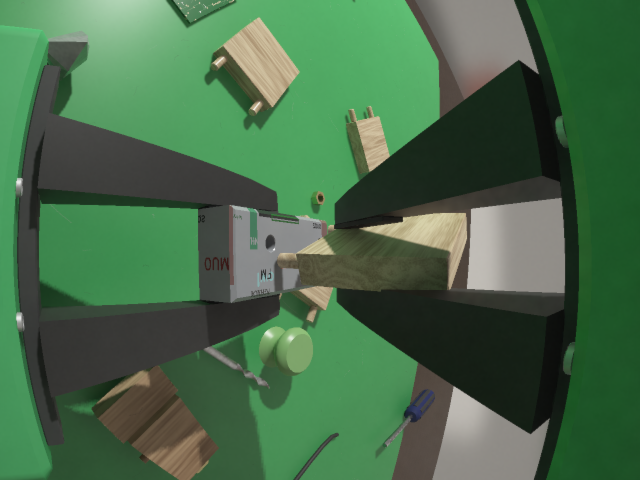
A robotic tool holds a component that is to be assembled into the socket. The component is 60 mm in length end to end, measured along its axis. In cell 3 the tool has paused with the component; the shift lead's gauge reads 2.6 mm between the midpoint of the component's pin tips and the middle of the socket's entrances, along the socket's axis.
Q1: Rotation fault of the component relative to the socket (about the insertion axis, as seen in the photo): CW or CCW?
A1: CCW
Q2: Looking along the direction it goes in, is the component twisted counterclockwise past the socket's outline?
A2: Yes.
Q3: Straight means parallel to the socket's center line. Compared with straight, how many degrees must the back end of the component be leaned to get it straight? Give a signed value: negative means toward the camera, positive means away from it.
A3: +3°
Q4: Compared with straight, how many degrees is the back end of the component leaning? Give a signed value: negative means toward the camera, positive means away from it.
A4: -3°
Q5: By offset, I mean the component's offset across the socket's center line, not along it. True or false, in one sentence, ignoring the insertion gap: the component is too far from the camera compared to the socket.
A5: True, it is too far from the camera.
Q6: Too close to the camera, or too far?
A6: Too far.
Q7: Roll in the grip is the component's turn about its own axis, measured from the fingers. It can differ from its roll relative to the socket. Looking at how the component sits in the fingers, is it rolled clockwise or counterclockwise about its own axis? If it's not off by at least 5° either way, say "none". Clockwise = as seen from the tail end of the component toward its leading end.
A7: Counterclockwise
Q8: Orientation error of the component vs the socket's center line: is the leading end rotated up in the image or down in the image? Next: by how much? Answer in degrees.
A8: 3° up
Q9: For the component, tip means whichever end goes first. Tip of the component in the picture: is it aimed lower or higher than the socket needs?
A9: higher
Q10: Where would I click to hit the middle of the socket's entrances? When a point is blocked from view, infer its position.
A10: (298, 244)
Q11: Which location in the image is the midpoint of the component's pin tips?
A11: (307, 244)
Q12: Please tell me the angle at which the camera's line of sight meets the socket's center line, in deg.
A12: 59
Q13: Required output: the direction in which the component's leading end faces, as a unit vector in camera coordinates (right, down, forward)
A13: [-0.85, -0.01, 0.53]
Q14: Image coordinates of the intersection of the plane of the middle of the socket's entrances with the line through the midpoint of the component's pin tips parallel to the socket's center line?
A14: (302, 244)
